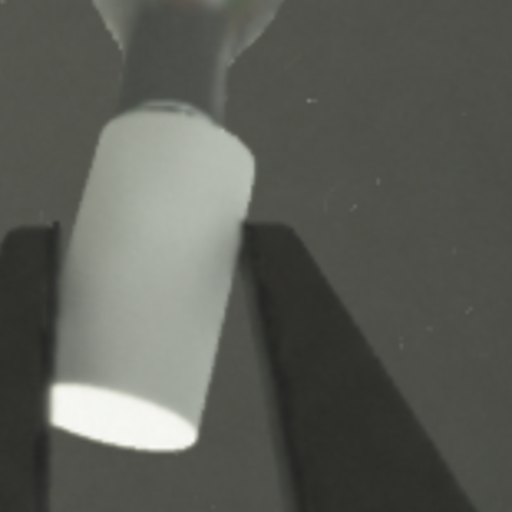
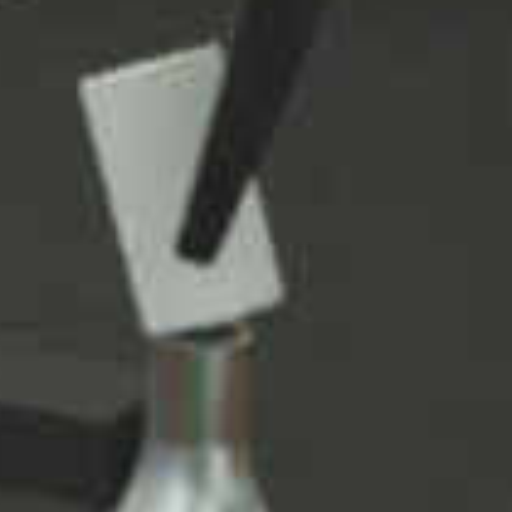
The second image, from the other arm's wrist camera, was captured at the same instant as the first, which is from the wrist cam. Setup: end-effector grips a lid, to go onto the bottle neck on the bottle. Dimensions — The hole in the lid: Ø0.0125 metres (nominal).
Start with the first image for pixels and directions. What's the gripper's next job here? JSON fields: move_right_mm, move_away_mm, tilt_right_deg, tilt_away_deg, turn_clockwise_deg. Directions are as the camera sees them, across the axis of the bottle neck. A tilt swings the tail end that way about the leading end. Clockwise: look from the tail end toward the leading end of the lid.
{"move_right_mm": -1.3, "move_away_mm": 1.6, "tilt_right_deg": 7, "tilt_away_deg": -18, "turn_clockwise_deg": 0}
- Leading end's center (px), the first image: (178,152)
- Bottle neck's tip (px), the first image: (165,146)
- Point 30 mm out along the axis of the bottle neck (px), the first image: (134,393)
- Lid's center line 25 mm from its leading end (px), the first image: (116,393)
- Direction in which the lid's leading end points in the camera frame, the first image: [0.25, -0.84, 0.49]
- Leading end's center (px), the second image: (214,313)
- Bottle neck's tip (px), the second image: (200,330)
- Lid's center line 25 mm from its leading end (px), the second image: (155,87)
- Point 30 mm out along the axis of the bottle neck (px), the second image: (211,55)
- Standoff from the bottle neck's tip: 2 mm
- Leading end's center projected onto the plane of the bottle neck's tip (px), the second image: (213,334)
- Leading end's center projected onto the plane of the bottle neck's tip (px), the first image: (179,136)
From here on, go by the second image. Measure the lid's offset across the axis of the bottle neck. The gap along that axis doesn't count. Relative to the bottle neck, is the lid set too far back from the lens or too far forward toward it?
Too far forward toward the lens, 1 mm.
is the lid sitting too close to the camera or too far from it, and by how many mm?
too close to the camera, 1 mm
